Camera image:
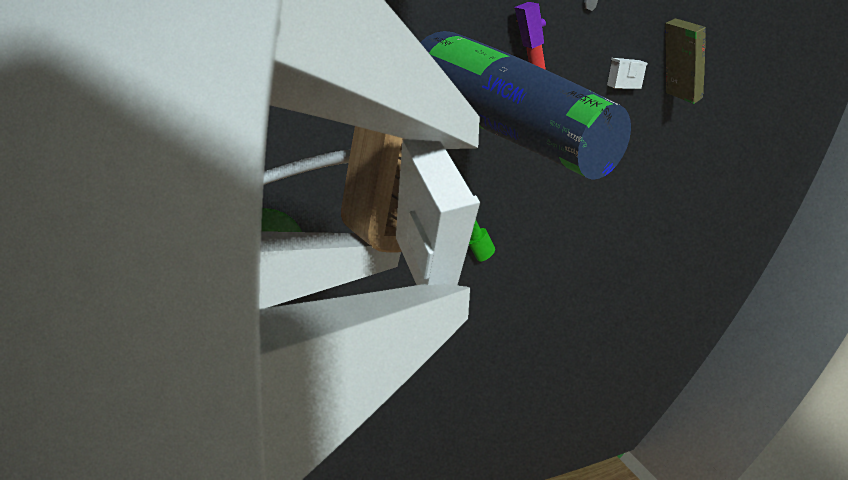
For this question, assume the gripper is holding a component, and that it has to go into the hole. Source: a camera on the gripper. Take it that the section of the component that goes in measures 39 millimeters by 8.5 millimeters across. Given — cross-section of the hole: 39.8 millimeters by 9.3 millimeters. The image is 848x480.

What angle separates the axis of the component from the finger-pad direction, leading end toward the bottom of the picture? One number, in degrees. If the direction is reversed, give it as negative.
-46

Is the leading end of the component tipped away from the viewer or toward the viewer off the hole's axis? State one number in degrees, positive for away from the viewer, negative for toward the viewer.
-12

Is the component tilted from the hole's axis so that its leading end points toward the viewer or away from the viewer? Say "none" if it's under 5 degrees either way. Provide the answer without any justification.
toward

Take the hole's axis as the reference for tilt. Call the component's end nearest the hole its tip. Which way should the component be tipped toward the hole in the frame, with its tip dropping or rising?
dropping

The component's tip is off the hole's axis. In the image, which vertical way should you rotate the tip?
Down

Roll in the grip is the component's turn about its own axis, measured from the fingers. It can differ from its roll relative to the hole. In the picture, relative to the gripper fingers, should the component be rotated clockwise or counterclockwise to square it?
It should be rotated clockwise.

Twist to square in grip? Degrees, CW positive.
+24°

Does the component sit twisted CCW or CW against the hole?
It sits twisted 23° CCW.

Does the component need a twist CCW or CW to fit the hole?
It needs a 23° twist CW.

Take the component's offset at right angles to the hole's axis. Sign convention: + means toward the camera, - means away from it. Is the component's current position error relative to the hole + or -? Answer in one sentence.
The error is +.

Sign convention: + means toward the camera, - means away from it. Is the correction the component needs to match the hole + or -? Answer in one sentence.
The correction is -.
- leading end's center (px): [413, 190]
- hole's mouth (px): [409, 172]
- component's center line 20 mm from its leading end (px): [442, 247]
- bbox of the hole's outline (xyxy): [384, 104, 435, 236]
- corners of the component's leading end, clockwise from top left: [402, 139], [435, 132], [421, 230], [395, 237]
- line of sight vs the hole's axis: 32 degrees
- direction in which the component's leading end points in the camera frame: [-0.37, -0.77, 0.52]
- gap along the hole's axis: 13.1 mm
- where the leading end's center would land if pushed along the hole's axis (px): [391, 179]
